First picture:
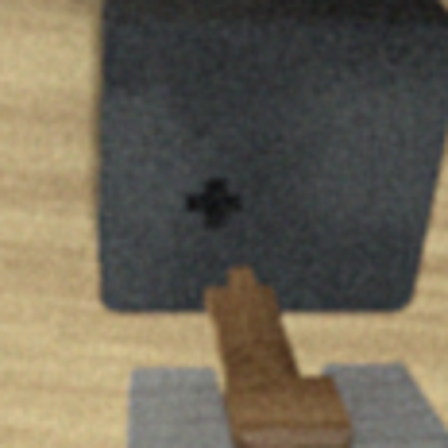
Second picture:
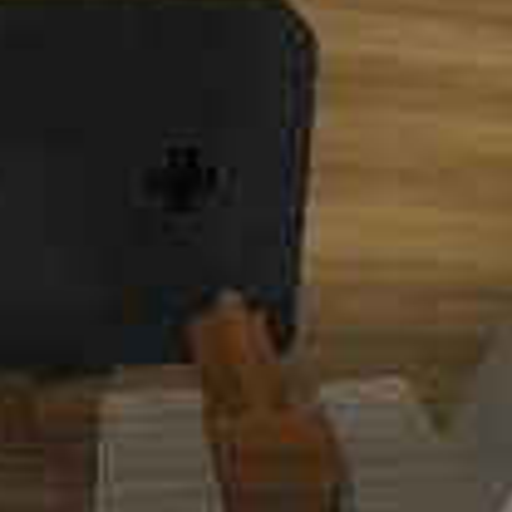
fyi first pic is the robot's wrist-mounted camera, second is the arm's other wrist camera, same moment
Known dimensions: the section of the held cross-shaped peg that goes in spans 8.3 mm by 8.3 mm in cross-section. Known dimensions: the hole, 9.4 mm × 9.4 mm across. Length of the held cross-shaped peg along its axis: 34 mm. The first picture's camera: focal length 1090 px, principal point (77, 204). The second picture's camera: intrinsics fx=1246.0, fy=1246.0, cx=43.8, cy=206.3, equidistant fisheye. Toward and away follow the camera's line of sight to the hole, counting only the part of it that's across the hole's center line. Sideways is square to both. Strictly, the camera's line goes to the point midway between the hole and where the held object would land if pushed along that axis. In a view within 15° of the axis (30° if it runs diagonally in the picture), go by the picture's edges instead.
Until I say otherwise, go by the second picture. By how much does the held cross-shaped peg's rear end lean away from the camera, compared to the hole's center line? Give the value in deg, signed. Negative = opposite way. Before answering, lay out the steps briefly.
If it were straight, the held cross-shaped peg would be seen about 33° from end-on
It's seen about 36° from end-on
Its rear end leans 36 - 33 = 3° farther from the camera, so its tip points closer to the camera
Final answer: 3
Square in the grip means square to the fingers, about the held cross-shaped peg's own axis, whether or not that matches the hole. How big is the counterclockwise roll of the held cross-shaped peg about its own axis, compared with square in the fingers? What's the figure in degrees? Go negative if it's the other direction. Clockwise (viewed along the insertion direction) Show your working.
Across its tip, its midline runs from (190, 323) to (261, 320)
Square in the fingers, that would run from (190, 323) to (261, 320)
So it's rolled about 0°
Final answer: 0
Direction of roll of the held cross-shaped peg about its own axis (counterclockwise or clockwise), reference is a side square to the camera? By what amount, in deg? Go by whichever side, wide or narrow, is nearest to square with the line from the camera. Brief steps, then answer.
Across its tip, its midline runs from (190, 323) to (261, 320)
Square to the camera, that would run from (190, 331) to (260, 312)
So it's rolled about 16° clockwise
Final answer: Clockwise, 16°
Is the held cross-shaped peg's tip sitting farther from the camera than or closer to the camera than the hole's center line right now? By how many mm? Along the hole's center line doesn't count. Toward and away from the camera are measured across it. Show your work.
The second picture: tip at (225, 321), hole at (182, 181)
The first picture: tip at (238, 295), hole at (215, 203)
Let g be the gap along the axis, d the offset away from the second picture's camera, and s the offset to the right in the second picture
s ≈ -0.8 mm
In the second picture it looks 16.8 mm out along the axis: 0.44 g + 0.9 d = 16.8
In the first picture it looks 12.1 mm out along the axis: 0.54 g - 0.84 d + 0.08 s = 12.1
Solving: g = 29.3 mm, d = 4.3 mm
Final answer: Farther, 4.3 mm
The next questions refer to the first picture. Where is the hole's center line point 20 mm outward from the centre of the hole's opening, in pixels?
(232, 279)
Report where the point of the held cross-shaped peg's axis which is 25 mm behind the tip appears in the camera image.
(275, 422)
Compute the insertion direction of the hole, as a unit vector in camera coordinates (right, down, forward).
[-0.01, -0.53, 0.85]
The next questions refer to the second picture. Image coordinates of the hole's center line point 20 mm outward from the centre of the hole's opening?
(207, 250)
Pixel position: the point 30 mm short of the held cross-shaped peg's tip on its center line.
(272, 498)
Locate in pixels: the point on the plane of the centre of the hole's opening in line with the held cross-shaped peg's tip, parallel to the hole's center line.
(186, 209)
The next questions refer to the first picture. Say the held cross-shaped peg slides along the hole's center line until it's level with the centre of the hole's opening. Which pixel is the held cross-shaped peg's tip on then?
(212, 179)
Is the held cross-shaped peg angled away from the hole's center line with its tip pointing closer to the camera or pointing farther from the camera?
Farther
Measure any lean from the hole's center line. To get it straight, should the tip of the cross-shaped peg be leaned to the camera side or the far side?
Lean it 3° to the camera side.
